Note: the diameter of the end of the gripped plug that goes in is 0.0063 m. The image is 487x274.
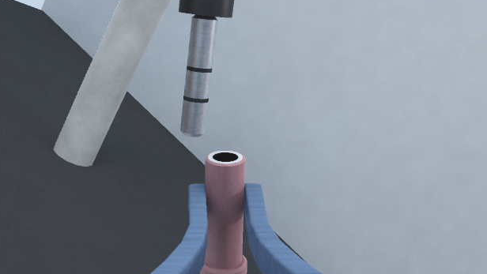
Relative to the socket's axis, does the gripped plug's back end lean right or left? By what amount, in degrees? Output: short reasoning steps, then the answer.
Tip at (192, 134)
30 mm back along its center line: (205, 14)
If it were straight, that would be at (191, 15)
The difference has a component of 13.7 px right
At about 4.17 px/mm, that's 13.7 / 4.17 = 3.3 mm
Its back end leans asin(3.3 / 30) = 6° that way, so its tip points left
=> right, 6 degrees

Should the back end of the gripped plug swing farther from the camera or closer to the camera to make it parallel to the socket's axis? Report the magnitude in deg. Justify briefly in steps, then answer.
Tip at (192, 134)
30 mm back along its center line: (205, 14)
If it were straight, that would be at (191, 15)
The difference has a component of 2.3 px farther from the camera
At about 0.66 px/mm, that's 2.3 / 0.66 = 3.5 mm
Its back end leans asin(3.5 / 30) = 7° that way, so its tip points closer to the camera
=> closer, 7 degrees

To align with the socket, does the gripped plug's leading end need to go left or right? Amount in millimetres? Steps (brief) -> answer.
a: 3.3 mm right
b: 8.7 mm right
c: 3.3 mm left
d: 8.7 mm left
Tip at (192, 134), socket at (225, 157)
Gap along the axis ≈ 5.7 mm
Pushed straight in, it lands at (192, 155)
Its miss has a component of 33.3 px left
Scale that way ≈ 3.84 px/mm
Offset = 33.3 / 3.84 = 8.7 mm
=> b

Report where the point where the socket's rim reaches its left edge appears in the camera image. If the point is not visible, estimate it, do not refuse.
(212, 157)

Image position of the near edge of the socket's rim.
(225, 162)

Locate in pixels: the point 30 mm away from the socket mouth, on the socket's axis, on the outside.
(227, 40)

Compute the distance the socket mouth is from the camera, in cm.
15.4 cm

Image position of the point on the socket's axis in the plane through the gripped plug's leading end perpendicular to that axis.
(225, 136)
